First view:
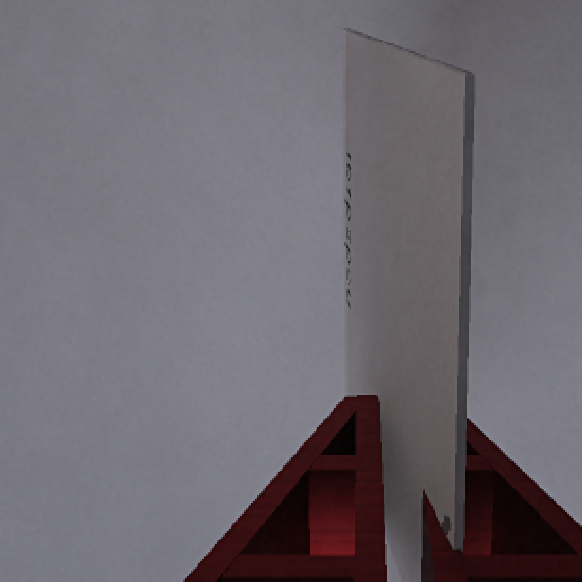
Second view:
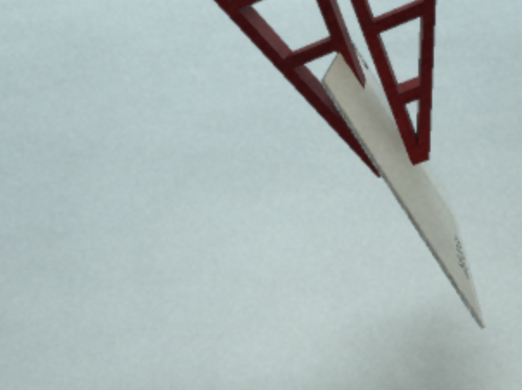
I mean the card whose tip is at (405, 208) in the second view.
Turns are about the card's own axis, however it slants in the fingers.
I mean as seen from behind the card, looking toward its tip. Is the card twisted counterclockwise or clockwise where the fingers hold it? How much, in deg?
11.7 deg clockwise
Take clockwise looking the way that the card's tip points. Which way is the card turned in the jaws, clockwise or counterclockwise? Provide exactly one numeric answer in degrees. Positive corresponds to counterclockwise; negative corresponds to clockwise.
-11.7
